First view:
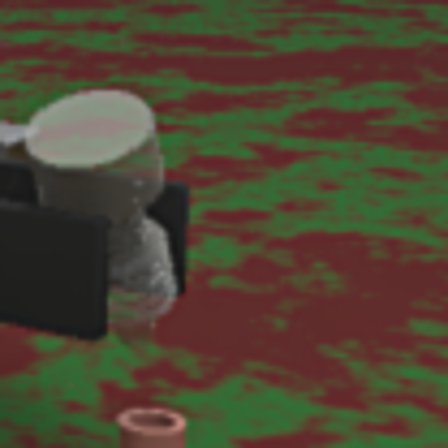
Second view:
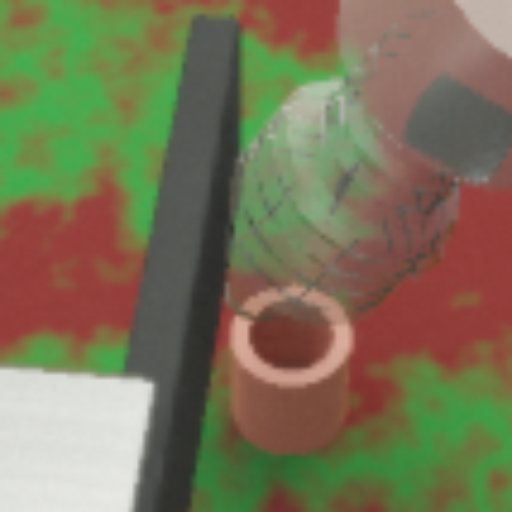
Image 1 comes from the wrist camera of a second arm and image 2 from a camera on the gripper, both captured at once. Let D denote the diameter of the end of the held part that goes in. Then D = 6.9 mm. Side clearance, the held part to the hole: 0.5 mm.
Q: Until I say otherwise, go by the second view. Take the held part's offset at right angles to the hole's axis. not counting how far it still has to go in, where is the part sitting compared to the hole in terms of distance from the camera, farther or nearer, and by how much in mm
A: nearer, 4.7 mm
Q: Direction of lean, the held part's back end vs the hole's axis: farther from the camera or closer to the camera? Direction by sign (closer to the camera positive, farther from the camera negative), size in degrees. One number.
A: 2
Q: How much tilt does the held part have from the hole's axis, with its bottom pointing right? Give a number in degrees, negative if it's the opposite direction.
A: -27
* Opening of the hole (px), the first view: (152, 420)
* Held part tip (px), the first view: (136, 339)
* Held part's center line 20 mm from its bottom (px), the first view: (116, 250)
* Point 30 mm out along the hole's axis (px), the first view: (158, 249)
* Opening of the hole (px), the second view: (291, 334)
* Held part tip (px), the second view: (246, 298)
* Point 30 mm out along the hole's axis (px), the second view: (296, 121)
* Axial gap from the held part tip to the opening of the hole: 0.0124 m
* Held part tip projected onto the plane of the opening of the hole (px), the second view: (247, 377)
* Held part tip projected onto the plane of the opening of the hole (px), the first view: (133, 408)
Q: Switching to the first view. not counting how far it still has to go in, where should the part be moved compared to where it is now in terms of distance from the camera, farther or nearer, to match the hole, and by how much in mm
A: nearer, 5.3 mm
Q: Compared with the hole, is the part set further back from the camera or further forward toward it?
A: Further back
